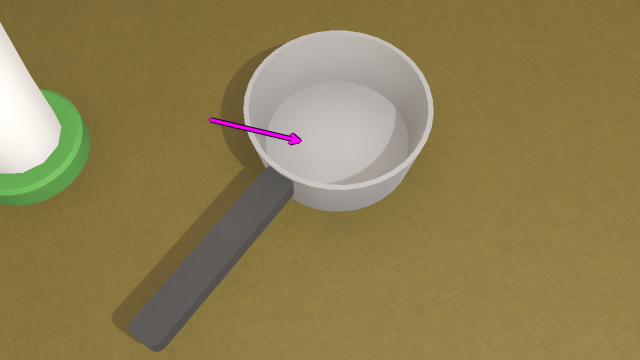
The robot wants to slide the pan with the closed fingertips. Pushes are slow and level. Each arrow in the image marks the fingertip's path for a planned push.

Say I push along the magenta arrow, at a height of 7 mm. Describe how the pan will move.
It slides along with almost no turn.
